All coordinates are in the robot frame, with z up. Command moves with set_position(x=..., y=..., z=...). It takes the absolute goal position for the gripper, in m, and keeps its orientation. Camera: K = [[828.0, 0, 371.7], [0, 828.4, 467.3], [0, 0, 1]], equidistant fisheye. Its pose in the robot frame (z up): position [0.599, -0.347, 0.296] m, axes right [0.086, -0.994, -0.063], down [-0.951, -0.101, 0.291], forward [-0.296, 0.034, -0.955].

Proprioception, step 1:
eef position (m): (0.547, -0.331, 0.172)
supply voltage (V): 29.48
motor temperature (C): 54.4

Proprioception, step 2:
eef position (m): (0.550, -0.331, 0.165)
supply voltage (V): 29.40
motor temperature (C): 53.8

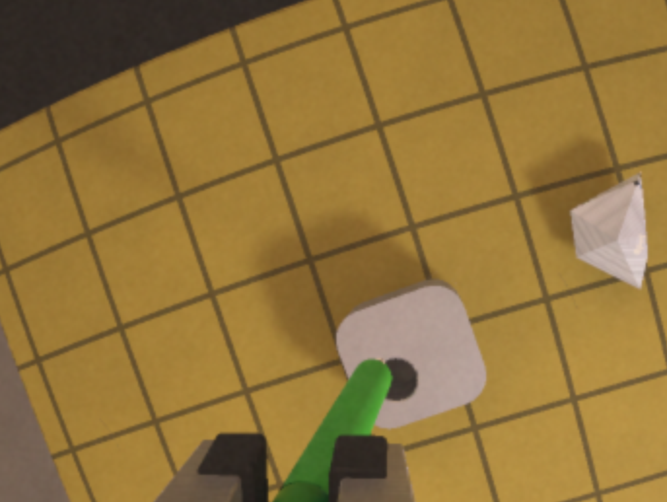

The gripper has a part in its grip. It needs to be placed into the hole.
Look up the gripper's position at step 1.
(0.547, -0.331, 0.172)
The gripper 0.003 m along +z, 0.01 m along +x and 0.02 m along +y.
set_position(x=0.560, y=-0.311, z=0.168)
